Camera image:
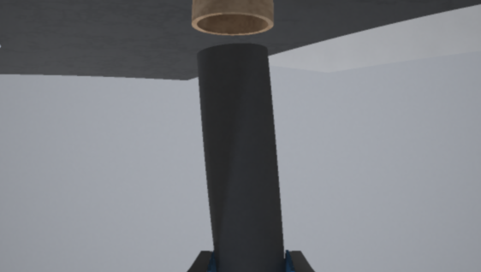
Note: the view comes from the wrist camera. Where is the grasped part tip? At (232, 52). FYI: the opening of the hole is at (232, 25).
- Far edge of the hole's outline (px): (232, 34)
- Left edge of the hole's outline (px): (196, 25)
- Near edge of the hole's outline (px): (232, 13)
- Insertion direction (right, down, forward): [0.00, -1.00, 0.00]
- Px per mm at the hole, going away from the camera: 0.8
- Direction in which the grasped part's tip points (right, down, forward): [-0.08, -1.00, 0.03]

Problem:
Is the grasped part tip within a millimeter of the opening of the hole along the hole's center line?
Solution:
No
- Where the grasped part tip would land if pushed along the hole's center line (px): (232, 25)

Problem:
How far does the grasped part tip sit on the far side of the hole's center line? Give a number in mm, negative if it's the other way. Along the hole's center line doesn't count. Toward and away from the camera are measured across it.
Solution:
0.1

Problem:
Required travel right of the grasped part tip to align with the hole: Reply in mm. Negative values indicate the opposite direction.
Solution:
0.0

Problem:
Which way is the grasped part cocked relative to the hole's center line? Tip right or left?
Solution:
Left

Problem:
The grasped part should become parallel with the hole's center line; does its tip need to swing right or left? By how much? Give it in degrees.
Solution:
Right, 5°

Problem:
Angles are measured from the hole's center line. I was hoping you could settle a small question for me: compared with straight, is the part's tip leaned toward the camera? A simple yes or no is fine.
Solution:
No

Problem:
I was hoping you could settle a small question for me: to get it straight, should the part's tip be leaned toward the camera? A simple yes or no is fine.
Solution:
Yes
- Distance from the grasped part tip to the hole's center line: 0.1 mm
